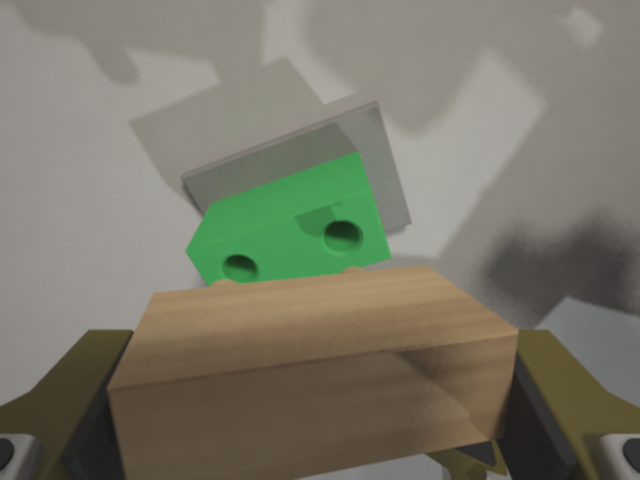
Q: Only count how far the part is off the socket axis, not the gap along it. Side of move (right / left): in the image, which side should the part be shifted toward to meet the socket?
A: Left
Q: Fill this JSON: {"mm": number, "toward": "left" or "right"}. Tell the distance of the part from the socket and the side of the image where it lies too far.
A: {"mm": 1, "toward": "right"}
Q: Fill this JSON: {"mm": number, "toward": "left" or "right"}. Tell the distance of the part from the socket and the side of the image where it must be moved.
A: {"mm": 1, "toward": "left"}
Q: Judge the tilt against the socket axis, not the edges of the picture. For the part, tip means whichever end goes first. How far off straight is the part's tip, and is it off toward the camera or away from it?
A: 16°, away from the camera
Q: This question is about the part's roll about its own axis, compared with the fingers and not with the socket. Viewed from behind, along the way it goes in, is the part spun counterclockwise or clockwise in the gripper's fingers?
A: counterclockwise
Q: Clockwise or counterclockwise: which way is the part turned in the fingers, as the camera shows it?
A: counterclockwise
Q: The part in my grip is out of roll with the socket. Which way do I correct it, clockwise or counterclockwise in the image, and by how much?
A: Counterclockwise, by 20°.
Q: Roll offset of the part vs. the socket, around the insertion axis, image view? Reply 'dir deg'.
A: cw 20
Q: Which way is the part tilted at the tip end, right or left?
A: Left
